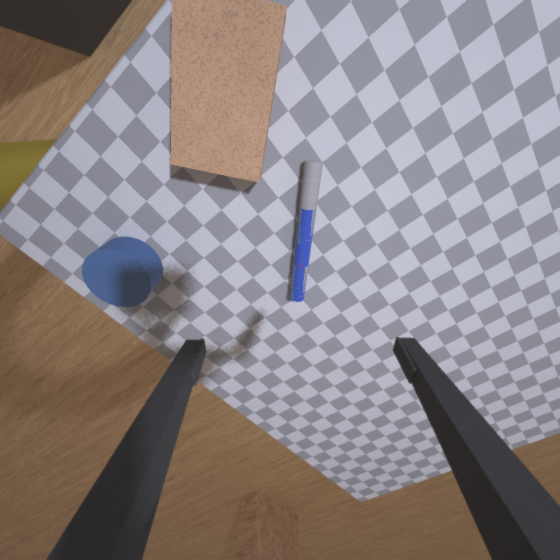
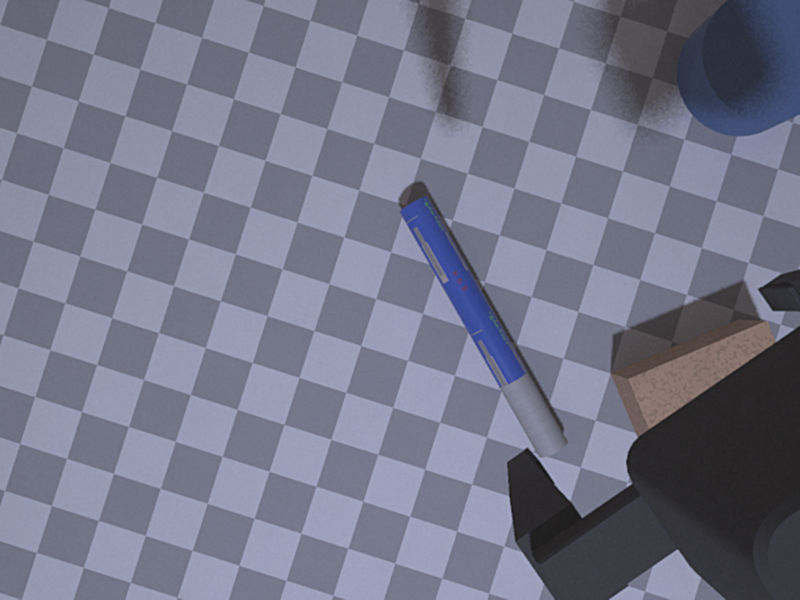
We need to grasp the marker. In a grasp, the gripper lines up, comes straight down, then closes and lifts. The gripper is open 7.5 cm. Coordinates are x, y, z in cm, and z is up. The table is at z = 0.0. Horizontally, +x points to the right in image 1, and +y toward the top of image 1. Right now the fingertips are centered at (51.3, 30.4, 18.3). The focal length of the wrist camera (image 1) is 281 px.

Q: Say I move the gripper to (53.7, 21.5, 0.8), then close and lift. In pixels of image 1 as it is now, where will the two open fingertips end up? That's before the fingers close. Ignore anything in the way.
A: (274, 295) and (342, 295)

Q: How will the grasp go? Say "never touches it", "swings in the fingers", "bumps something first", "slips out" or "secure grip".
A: secure grip

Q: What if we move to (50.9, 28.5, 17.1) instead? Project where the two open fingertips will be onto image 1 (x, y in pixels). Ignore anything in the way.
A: (208, 357) and (368, 356)

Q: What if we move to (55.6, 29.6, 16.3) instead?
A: (308, 328) and (466, 326)
